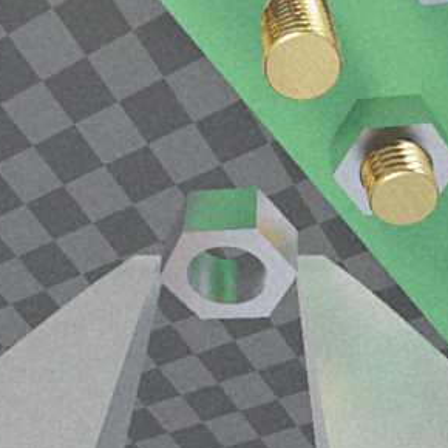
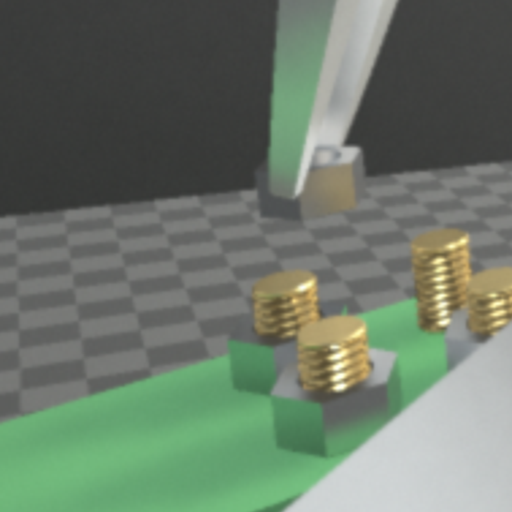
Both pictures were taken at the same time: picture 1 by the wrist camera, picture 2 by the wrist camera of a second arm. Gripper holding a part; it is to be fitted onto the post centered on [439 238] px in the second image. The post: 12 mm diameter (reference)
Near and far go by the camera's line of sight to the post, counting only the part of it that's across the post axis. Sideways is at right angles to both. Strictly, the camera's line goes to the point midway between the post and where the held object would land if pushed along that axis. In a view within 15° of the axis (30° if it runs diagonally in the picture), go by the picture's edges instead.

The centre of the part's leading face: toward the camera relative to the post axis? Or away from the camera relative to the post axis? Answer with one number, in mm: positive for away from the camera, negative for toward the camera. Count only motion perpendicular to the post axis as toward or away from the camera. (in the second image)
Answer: 19.4
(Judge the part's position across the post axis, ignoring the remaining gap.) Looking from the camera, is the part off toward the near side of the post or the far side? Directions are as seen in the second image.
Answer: Far side
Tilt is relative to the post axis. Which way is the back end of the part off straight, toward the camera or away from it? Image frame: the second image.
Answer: Away from the camera, by 2°.
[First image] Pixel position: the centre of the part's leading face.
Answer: (230, 232)
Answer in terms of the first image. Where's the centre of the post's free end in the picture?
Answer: (302, 68)
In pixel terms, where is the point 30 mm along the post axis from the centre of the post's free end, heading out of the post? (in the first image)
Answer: (318, 191)
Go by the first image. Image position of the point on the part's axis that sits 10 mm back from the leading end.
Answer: (227, 275)
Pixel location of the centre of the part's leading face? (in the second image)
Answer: (314, 205)
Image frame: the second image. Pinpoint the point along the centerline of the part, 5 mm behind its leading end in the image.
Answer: (312, 182)
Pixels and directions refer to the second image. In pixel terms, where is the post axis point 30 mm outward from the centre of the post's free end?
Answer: (426, 98)
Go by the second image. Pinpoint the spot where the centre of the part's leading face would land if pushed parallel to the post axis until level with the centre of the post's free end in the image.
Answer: (317, 226)
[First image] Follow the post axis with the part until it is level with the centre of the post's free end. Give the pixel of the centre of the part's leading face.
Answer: (231, 214)
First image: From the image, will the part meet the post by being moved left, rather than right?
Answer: No
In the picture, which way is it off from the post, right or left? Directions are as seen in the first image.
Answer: left
